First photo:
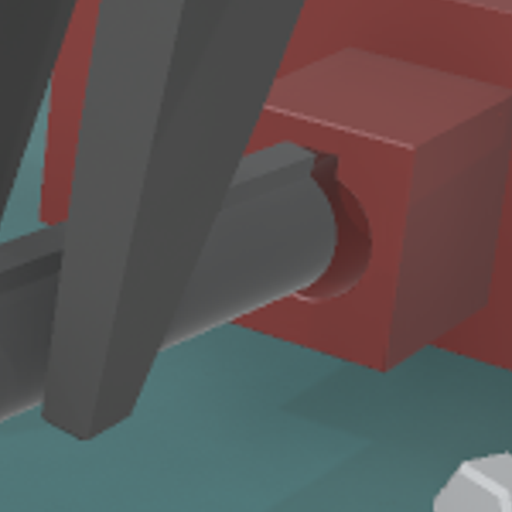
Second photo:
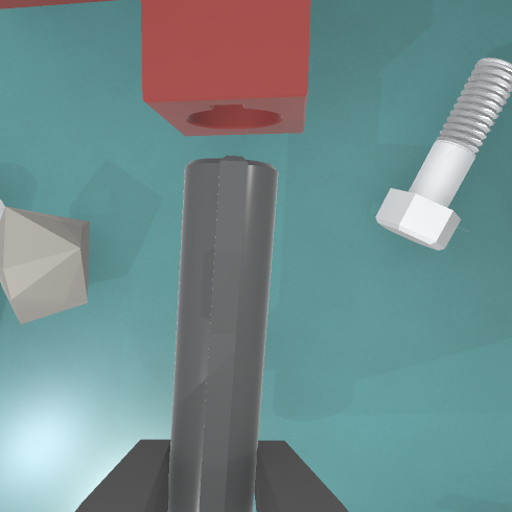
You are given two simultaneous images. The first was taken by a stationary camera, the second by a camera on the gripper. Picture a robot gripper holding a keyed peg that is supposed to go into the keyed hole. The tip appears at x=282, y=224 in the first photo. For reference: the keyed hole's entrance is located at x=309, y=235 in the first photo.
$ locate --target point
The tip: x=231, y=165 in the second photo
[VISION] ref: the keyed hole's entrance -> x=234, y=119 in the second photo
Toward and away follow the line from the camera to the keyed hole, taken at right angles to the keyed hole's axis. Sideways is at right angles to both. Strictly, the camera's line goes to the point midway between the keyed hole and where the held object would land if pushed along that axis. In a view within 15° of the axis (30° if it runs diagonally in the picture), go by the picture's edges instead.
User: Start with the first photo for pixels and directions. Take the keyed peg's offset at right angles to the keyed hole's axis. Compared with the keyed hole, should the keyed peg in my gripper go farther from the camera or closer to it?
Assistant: It should go farther from the camera.
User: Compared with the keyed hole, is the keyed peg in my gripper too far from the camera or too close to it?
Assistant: It's too close to the camera.
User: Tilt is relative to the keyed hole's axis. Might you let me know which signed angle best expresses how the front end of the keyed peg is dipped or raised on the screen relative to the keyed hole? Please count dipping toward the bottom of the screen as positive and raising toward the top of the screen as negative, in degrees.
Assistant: +4°
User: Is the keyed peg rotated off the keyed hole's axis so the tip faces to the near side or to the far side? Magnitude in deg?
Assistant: Near side, 1°
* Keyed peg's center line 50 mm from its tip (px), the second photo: x=216, y=410
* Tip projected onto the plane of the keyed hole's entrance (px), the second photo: x=232, y=115
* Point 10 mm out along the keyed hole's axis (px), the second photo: x=233, y=171
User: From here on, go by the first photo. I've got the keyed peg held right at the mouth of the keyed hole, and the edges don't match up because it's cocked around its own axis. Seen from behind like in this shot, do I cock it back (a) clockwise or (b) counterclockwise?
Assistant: b
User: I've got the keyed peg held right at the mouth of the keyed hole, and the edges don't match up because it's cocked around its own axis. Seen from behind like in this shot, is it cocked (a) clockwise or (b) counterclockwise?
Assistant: a
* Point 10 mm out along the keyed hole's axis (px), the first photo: x=275, y=254
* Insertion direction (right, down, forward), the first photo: [0.56, -0.24, 0.79]
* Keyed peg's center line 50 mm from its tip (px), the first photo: x=74, y=308
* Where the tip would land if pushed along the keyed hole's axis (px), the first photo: x=313, y=207
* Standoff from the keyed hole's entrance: 9 mm
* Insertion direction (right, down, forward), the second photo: [0.00, -0.99, -0.16]
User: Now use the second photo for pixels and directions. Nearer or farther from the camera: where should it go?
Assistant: farther
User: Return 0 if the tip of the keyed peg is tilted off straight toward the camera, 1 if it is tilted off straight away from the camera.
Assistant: 1
